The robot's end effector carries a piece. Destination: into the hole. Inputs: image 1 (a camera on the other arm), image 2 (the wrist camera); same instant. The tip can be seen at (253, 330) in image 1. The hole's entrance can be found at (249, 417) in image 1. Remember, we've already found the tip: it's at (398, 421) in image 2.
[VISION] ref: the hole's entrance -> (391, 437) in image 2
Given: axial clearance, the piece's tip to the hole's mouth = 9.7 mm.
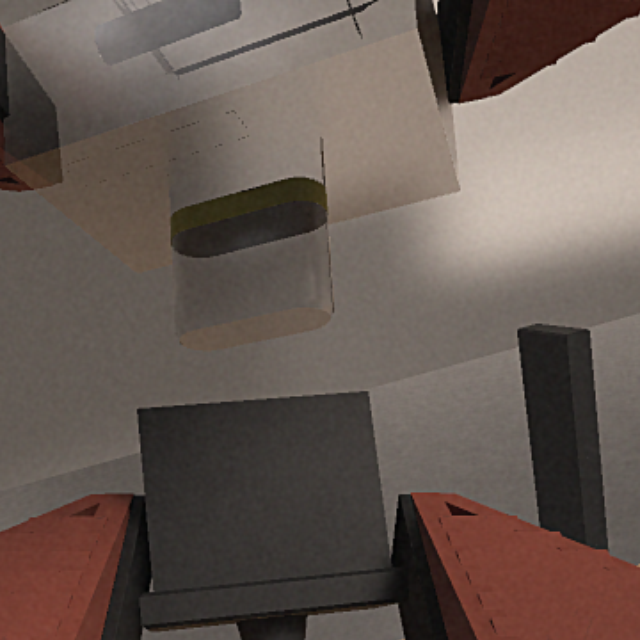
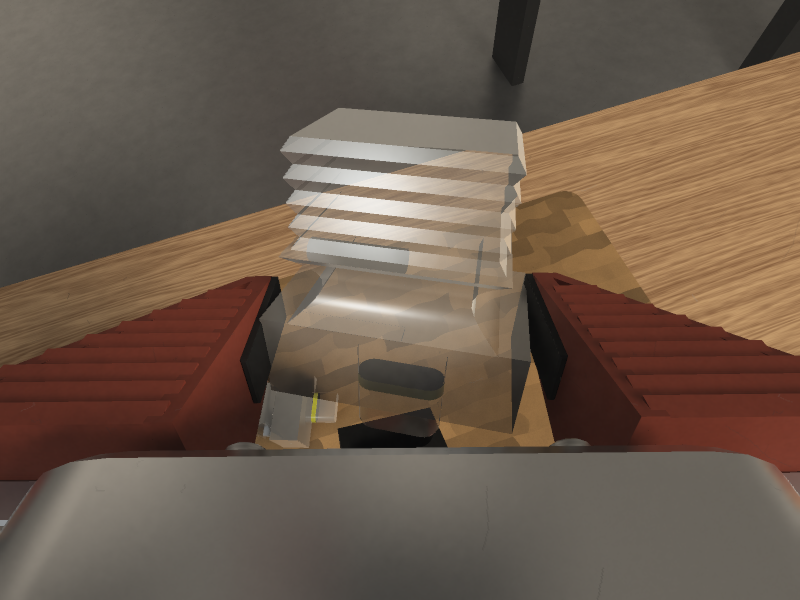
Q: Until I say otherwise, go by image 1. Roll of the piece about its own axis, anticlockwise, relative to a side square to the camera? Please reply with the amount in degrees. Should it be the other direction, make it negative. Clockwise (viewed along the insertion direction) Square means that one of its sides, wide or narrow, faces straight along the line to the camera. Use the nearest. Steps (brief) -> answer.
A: Across its tip, its midline runs from (183, 345) to (328, 314)
Square to the camera, that would run from (175, 335) to (331, 325)
So it's rolled about 21° clockwise
Final answer: -21

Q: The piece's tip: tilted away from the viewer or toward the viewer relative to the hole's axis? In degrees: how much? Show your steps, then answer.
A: Tip at (253, 330)
30 mm back along its center line: (240, 101)
If it were straight, that would be at (227, 100)
The difference has a component of 1.5 px away from the viewer
At about 5.42 px/mm, that's 1.5 / 5.42 = 0.3 mm
Its back end leans asin(0.3 / 30) = 1° that way, so its tip points toward the viewer
Final answer: 1° toward

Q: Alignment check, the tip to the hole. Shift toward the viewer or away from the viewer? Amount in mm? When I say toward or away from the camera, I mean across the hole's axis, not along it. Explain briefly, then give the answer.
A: Image 1: tip at (253, 330), hole at (249, 417)
Image 2: tip at (398, 421), hole at (391, 437)
Let g be the gap along the axis, d the offset away from image 1's camera, and s the offset to the right in image 1
s ≈ 1.7 mm
In image 1 it looks 10.1 mm out along the axis: 0.96 g - 0.28 d = 10.1
In image 2 it looks 3.8 mm out along the axis: 0.62 g + 0.78 d + 0.08 s = 3.8
Solving: g = 9.7 mm, d = -3.0 mm
Final answer: 3.0 mm away

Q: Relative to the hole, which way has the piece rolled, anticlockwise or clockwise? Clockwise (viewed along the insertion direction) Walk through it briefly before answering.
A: Across its tip, its midline runs from (183, 345) to (328, 314)
Matched to the hole, that would run from (174, 331) to (330, 329)
So it's rolled about 27° clockwise
Final answer: clockwise

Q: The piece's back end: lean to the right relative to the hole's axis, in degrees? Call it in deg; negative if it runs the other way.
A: 3

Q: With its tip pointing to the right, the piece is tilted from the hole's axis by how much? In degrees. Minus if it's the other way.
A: -3

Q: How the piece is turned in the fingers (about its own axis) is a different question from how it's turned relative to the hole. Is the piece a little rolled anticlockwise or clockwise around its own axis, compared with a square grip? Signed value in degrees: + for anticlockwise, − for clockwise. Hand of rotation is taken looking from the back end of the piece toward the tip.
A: -12
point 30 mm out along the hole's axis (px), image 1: (223, 188)
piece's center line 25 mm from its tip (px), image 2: (402, 341)
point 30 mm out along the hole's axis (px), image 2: (388, 350)
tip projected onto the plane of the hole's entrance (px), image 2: (399, 446)
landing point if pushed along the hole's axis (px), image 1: (262, 408)
